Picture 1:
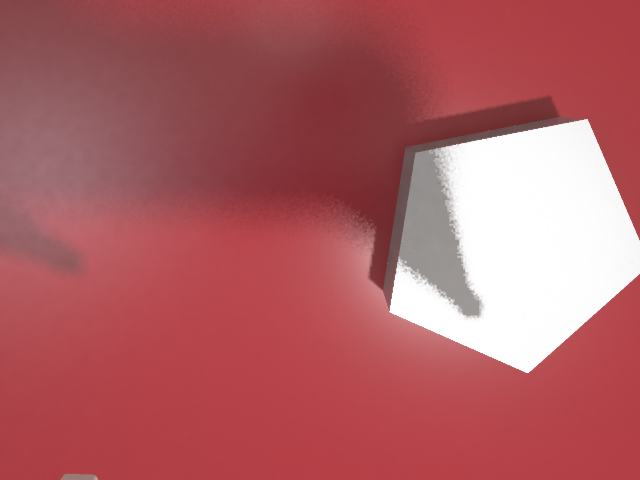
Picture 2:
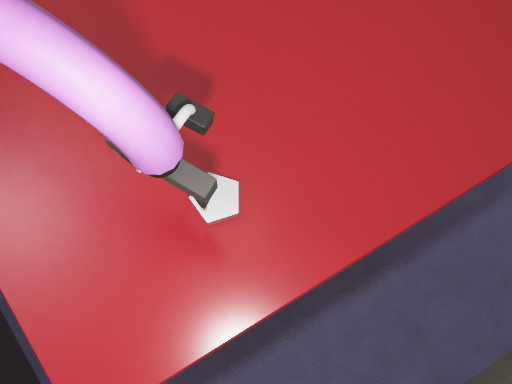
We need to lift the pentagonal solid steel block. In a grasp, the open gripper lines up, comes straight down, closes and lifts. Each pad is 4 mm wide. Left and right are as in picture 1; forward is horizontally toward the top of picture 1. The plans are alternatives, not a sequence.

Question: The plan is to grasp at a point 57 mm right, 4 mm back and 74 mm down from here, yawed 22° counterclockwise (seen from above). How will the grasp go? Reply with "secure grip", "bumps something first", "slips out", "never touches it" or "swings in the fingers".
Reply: slips out

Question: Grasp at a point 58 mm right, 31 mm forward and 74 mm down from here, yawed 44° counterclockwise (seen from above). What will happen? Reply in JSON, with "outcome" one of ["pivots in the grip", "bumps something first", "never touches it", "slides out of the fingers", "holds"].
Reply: {"outcome": "holds"}

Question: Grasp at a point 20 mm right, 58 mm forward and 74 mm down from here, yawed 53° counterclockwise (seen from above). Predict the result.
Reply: It slips out as the fingers close.

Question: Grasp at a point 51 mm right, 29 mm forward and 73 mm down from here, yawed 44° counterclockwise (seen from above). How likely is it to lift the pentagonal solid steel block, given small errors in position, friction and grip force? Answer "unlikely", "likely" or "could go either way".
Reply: likely

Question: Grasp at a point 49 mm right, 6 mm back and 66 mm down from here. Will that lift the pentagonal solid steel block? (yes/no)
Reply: no

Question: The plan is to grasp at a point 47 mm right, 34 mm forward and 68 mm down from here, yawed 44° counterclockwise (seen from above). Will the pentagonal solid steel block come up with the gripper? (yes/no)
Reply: yes

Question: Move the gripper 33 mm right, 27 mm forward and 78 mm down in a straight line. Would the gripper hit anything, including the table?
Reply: Yes.
